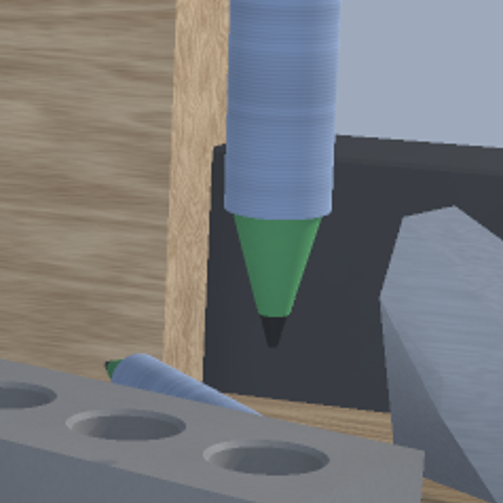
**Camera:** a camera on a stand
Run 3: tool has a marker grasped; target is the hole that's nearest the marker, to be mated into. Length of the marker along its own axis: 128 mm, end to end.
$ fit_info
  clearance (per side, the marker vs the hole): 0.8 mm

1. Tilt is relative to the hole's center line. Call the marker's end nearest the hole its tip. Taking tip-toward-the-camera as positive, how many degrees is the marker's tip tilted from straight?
-4 degrees

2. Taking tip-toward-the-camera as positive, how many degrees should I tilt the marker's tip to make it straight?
4 degrees
